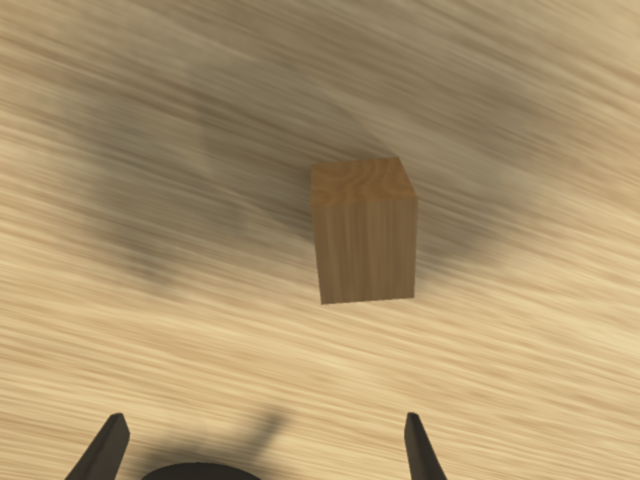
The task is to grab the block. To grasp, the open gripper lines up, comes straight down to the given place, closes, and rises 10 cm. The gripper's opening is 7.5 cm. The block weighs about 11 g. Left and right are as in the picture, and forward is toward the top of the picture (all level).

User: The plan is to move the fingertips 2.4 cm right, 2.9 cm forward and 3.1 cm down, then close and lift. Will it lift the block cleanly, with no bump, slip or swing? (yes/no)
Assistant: yes

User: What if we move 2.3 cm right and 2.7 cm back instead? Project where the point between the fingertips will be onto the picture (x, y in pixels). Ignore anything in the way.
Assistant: [348, 478]
